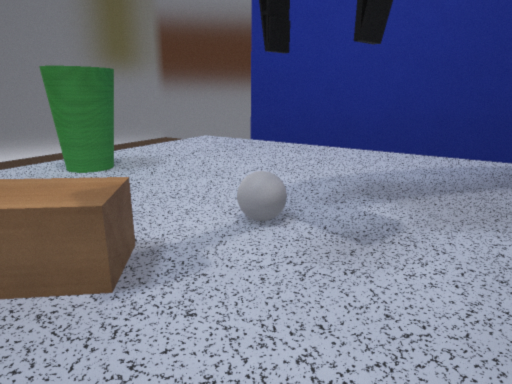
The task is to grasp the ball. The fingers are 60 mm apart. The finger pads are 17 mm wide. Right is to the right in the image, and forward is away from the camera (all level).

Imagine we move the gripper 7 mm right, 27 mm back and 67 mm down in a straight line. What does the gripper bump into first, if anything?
Nothing
